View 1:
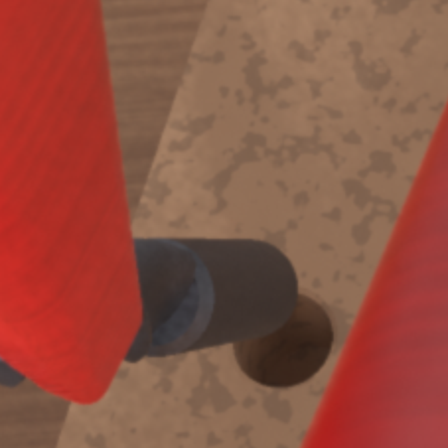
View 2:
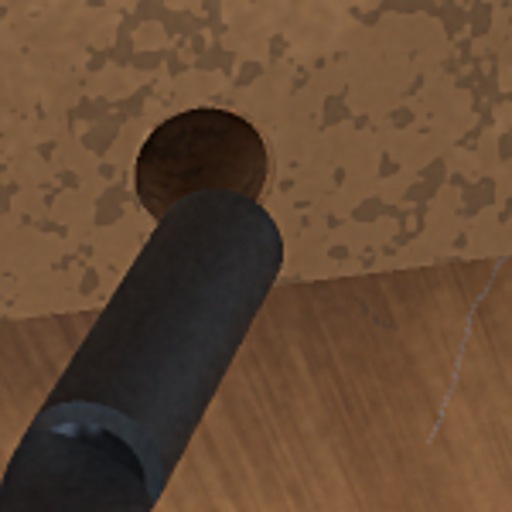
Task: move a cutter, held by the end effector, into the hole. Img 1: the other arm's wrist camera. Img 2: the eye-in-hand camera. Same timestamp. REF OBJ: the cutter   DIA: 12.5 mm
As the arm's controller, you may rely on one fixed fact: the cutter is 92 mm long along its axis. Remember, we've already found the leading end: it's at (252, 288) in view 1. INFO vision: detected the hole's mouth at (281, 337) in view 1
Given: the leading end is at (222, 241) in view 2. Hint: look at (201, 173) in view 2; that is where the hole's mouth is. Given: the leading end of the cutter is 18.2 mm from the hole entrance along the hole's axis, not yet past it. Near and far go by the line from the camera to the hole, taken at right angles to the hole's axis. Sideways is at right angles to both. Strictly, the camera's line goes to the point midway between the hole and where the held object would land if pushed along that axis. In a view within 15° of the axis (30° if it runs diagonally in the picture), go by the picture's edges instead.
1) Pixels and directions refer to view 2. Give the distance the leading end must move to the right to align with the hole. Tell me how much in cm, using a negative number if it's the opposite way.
0.00

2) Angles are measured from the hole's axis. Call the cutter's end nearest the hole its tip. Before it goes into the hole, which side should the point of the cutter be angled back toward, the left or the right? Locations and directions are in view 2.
It should be angled back toward the left.

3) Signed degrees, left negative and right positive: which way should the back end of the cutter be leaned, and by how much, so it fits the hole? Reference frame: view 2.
+23°
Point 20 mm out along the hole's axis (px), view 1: (251, 282)
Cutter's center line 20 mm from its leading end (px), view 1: (208, 292)
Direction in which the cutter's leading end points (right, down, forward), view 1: [0.16, 0.03, 0.99]
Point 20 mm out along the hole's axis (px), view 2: (226, 251)
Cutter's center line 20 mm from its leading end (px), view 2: (162, 344)
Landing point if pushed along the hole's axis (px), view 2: (200, 171)
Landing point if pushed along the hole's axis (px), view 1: (279, 337)

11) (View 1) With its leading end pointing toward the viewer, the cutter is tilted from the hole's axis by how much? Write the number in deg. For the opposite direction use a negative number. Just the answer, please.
-19

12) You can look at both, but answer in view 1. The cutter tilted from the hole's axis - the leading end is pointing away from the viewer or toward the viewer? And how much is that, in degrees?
19° away
